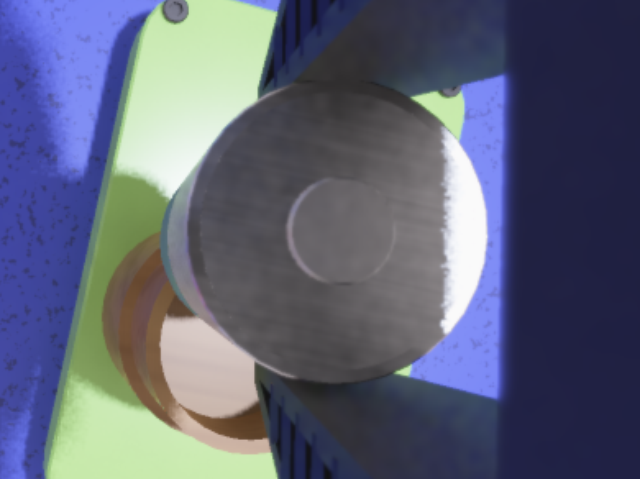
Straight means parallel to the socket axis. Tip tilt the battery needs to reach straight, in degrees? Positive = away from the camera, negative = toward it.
-7.3°
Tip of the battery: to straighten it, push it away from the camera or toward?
Toward
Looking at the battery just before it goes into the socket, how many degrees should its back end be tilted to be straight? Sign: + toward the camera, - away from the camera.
-7.3°
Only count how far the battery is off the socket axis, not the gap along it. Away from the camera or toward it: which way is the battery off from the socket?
toward
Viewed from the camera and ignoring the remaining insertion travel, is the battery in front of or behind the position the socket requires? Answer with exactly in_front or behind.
in_front
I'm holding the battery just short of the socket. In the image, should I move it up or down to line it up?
down
